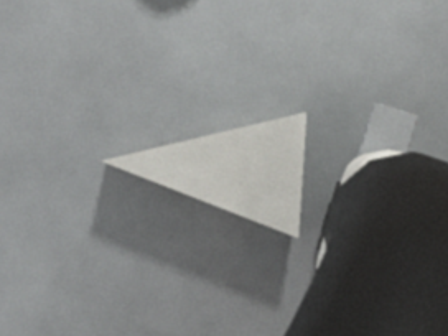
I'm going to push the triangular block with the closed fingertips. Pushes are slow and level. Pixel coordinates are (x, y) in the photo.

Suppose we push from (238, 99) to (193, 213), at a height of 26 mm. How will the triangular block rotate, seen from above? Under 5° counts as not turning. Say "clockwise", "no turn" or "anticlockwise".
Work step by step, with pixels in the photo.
In the photo, it goes mostly down.
The center of mass is at (233, 170).
The push's line passes left of the center of mass.
Pushing down, left of the center of mass, turns it counterclockwise.
Answer: anticlockwise
